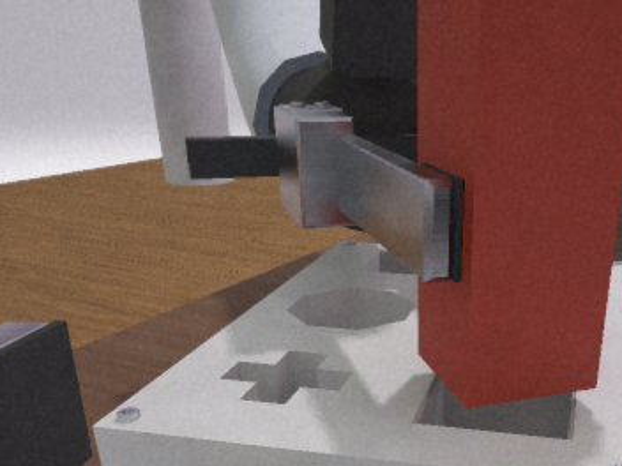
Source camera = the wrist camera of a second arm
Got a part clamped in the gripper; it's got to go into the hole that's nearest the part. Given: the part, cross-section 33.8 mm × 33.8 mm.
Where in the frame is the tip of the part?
(502, 370)
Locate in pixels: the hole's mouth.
(500, 396)
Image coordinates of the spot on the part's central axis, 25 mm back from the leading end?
(508, 273)
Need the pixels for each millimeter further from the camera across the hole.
1.7
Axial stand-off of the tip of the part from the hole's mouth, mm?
4.9 mm
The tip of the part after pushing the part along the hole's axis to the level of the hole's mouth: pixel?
(501, 387)
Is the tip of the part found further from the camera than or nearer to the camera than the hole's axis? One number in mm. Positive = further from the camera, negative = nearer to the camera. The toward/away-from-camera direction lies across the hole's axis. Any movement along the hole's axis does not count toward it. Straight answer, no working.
5.3
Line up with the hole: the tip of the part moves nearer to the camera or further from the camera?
Nearer
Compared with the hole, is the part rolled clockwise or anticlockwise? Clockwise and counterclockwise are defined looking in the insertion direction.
Anticlockwise
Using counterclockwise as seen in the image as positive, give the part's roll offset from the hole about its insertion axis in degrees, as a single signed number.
31.7
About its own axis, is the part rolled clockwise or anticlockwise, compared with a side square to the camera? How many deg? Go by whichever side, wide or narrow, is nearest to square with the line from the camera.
26.3 degrees anticlockwise
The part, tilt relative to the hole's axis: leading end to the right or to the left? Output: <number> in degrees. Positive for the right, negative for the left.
0.0
